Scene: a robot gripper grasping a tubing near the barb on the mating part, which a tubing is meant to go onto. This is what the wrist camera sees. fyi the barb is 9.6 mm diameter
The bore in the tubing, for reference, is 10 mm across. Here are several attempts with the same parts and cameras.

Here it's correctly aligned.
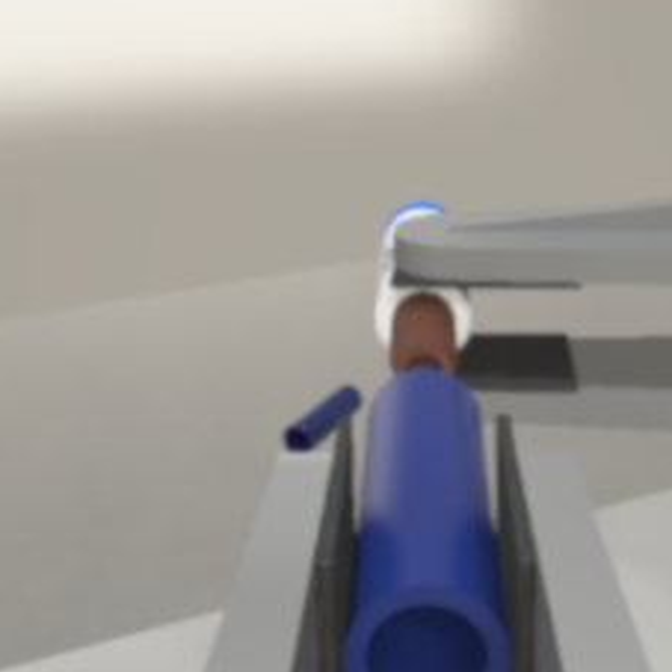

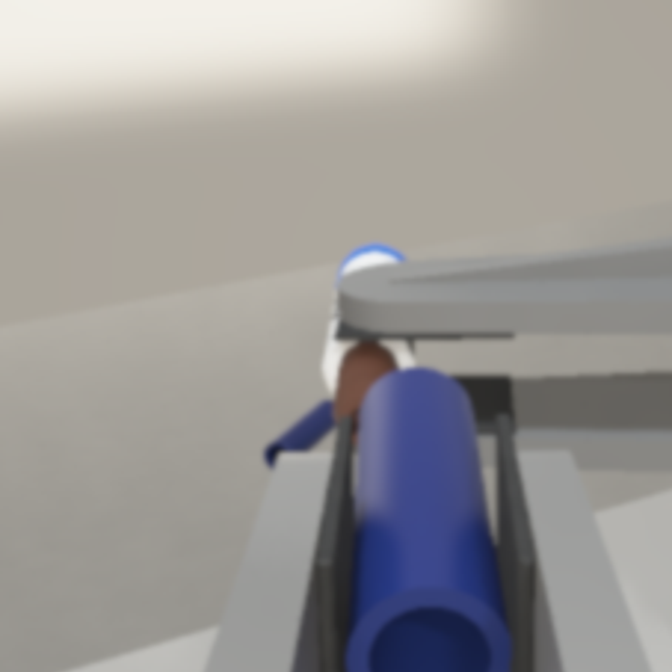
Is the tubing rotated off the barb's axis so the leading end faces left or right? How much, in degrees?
left, 1°

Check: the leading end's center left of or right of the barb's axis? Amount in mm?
right, 6.7 mm

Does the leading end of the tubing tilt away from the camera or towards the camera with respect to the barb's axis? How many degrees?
0°
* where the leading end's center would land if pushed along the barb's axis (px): (414, 351)

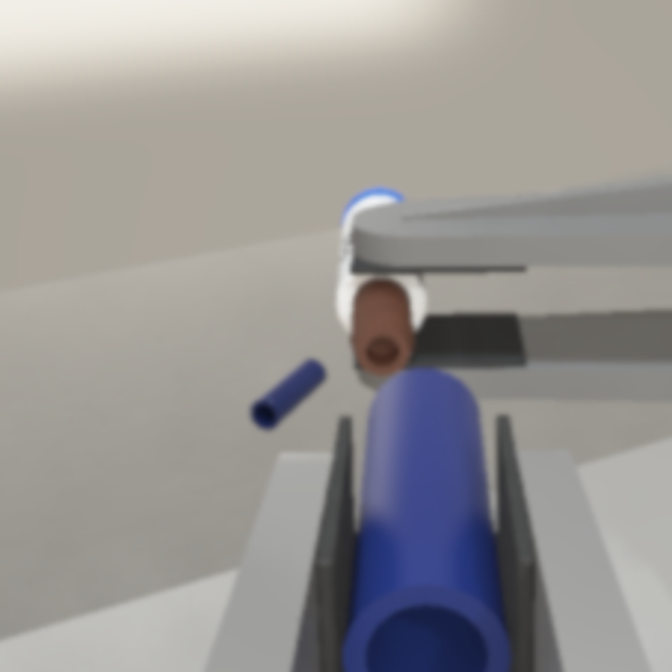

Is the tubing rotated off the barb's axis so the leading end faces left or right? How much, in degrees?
right, 2°

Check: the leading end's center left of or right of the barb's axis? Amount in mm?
right, 4.9 mm

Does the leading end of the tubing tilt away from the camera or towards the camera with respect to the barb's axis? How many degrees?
away, 2°
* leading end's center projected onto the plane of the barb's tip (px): (415, 333)

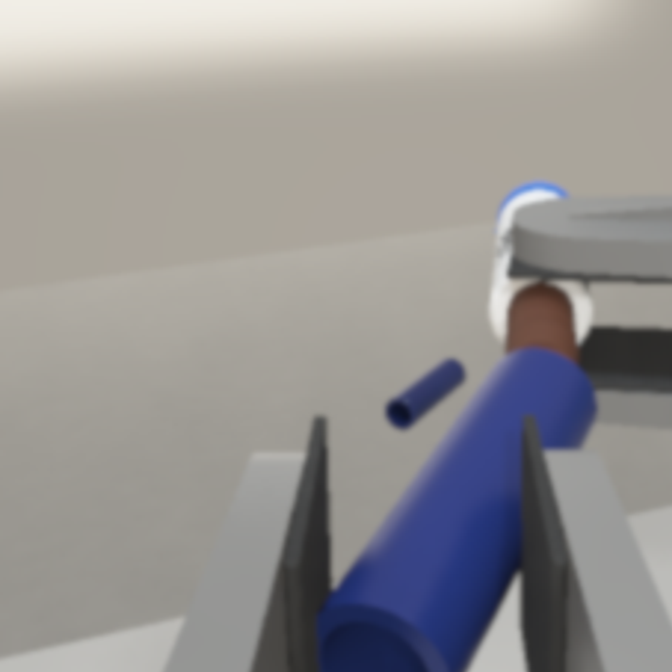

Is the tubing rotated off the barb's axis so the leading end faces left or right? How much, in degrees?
right, 17°

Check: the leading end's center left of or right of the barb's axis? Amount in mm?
left, 0.1 mm

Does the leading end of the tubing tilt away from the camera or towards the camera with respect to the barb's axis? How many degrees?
towards, 5°
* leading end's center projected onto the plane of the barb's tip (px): (540, 368)

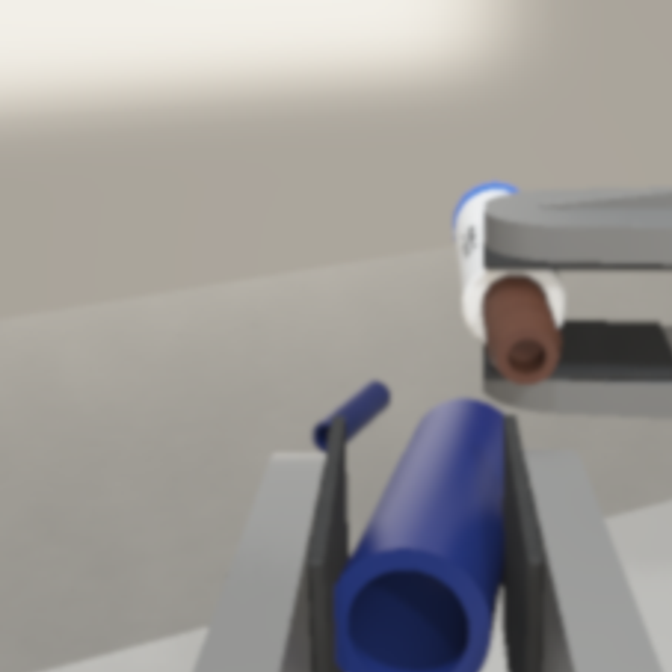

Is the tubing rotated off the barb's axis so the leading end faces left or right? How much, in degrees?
right, 6°

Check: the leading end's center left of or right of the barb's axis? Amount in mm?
left, 9.1 mm

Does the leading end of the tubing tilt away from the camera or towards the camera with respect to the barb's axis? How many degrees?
away, 9°
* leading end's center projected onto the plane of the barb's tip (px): (464, 429)

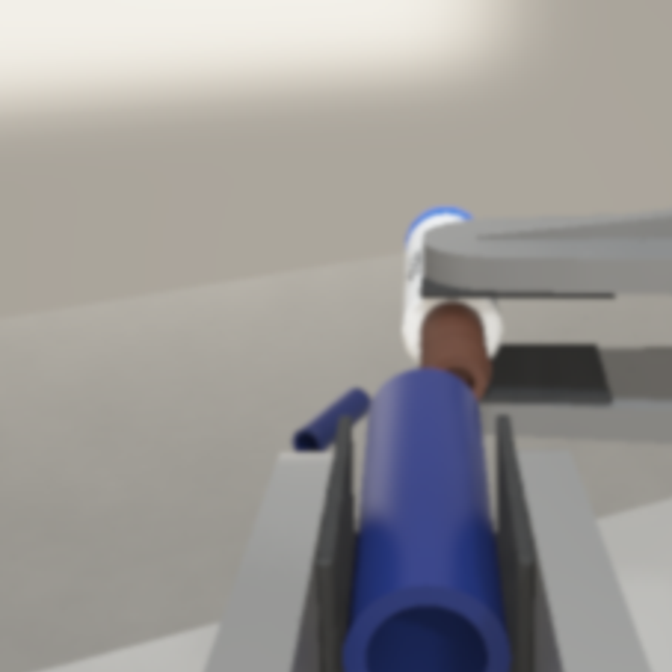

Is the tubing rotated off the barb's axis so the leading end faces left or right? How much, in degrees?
0°

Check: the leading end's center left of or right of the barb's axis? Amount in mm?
left, 4.2 mm

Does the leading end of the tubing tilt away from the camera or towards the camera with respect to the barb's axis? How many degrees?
0°
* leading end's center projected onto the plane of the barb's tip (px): (424, 383)
